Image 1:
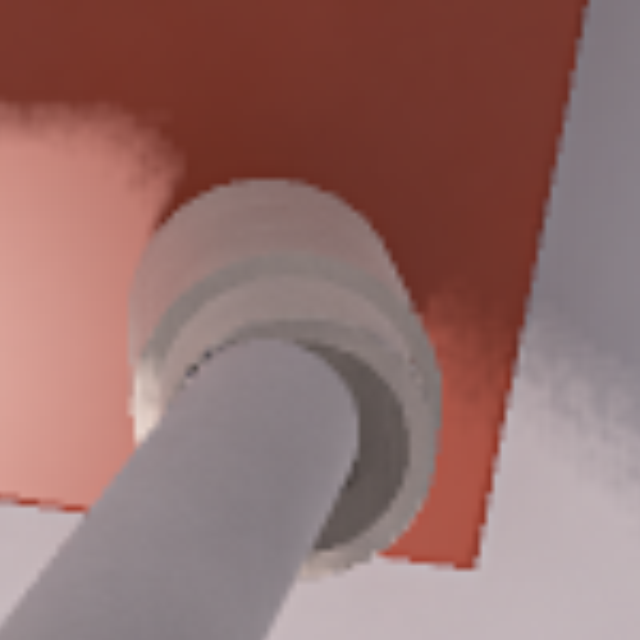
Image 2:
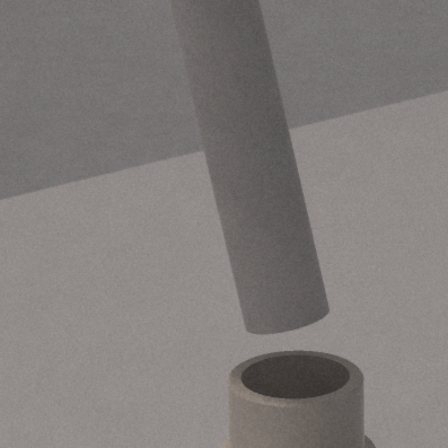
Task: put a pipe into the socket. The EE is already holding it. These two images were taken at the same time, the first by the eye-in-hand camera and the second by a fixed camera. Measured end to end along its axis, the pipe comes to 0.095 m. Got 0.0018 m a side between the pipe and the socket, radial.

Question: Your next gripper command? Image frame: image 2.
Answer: Swing the pipe's tail end 12° right and 6° toward the camera, pivoting on its tip. Move the pipe 5 mm toward the camera. Then push it straight in.
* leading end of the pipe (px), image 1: (267,428)
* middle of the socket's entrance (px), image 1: (298,449)
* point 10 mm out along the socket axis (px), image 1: (308,485)
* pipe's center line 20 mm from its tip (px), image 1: (221,502)
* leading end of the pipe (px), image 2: (287,319)
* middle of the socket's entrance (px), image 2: (295,376)
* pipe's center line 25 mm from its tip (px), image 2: (254,174)
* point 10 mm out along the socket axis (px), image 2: (294,319)
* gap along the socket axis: 8 mm
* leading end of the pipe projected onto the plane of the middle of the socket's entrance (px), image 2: (288,364)
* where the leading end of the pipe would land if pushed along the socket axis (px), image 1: (261,401)
